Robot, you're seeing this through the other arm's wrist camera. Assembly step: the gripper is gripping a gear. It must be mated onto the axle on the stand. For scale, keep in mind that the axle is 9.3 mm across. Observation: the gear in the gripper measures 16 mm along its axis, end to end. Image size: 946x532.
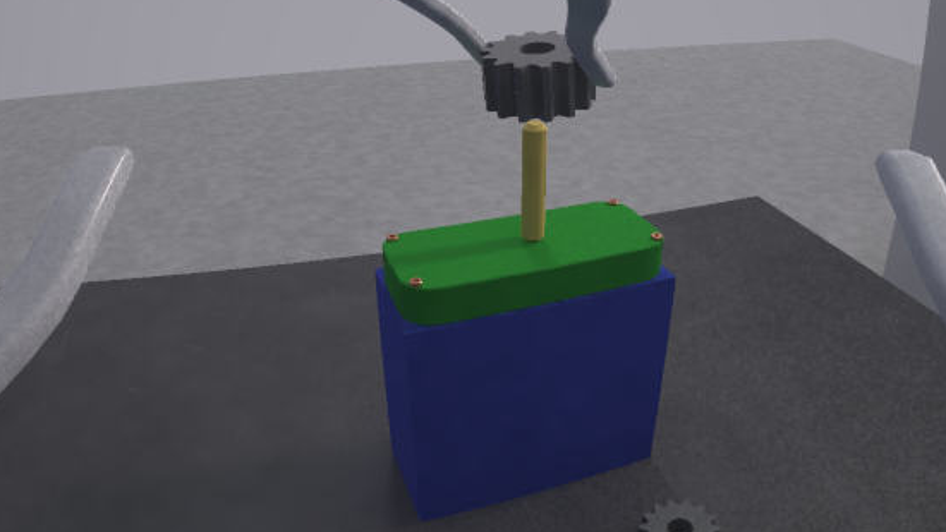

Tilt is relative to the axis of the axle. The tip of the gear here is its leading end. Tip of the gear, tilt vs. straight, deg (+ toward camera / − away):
-7°

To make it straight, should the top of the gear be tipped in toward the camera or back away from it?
It should be tipped 7 degrees back away from the camera.

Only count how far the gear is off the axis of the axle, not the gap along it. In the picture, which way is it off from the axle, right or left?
right

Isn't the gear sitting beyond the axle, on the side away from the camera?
No

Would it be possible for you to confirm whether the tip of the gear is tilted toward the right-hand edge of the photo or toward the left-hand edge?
It is tilted toward the right-hand edge.

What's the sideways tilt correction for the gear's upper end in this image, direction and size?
Right, 4°

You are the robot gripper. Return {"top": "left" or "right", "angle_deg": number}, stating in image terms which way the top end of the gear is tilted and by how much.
{"top": "left", "angle_deg": 4}
